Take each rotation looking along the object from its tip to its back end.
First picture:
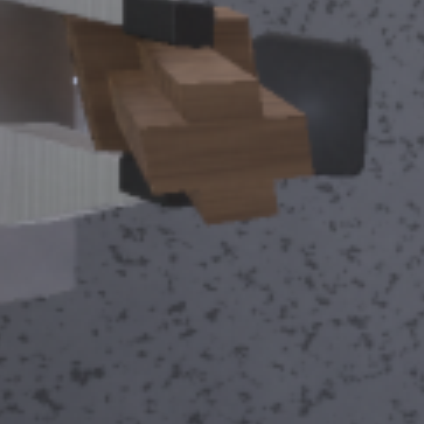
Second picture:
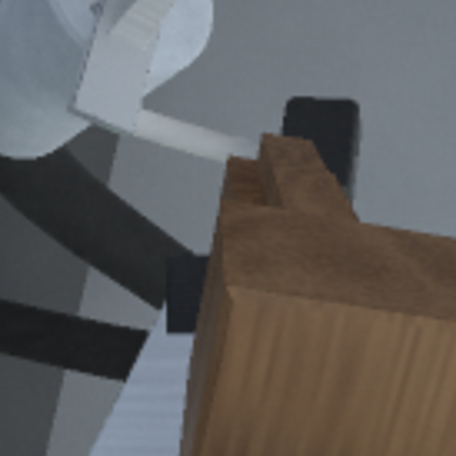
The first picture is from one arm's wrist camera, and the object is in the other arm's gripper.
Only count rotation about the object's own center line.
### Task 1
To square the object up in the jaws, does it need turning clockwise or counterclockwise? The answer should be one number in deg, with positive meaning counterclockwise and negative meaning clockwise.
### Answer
-10

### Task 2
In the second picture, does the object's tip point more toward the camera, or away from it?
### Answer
away

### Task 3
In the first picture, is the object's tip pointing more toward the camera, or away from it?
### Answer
toward

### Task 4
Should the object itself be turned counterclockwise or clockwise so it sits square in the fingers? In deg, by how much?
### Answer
clockwise, 10°
